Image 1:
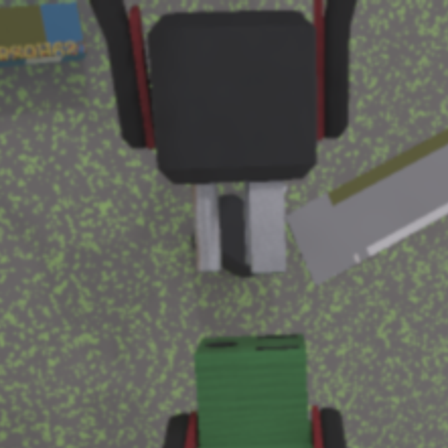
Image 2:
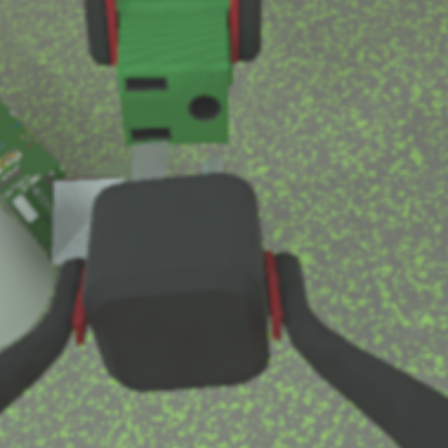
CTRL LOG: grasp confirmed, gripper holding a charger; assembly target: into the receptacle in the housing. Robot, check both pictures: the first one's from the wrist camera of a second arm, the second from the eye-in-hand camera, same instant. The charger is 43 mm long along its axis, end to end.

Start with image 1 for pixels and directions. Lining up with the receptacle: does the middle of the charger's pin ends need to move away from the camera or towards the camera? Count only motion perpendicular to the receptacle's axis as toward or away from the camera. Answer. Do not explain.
Towards
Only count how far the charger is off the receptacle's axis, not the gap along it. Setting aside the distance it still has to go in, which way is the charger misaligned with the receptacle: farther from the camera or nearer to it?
Farther
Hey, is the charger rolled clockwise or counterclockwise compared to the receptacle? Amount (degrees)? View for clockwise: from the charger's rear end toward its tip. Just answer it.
6° counterclockwise
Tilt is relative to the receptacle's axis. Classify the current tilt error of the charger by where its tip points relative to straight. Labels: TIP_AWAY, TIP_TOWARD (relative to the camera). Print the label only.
TIP_AWAY
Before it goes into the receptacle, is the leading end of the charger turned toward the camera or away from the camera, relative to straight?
away
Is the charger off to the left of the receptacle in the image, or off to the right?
It's off to the left.
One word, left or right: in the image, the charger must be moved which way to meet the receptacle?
right
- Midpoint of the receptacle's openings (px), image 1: (251, 343)
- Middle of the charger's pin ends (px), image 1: (239, 270)
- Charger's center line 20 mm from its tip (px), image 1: (234, 160)
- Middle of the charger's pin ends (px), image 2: (183, 168)
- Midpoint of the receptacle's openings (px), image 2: (174, 109)
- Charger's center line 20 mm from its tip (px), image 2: (181, 243)
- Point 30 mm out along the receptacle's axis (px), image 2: (173, 222)
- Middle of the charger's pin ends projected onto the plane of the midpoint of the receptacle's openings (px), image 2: (184, 118)
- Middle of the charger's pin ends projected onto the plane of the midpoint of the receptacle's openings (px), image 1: (243, 341)
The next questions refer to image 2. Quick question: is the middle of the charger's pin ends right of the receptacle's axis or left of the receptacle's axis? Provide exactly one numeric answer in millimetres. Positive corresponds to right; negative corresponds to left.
1.9
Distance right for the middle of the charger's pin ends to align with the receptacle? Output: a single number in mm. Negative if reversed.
-1.9
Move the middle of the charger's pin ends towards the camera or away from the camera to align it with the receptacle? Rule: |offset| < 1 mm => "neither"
Towards
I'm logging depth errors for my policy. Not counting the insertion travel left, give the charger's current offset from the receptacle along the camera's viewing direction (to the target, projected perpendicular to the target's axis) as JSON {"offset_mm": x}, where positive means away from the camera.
{"offset_mm": 2.5}
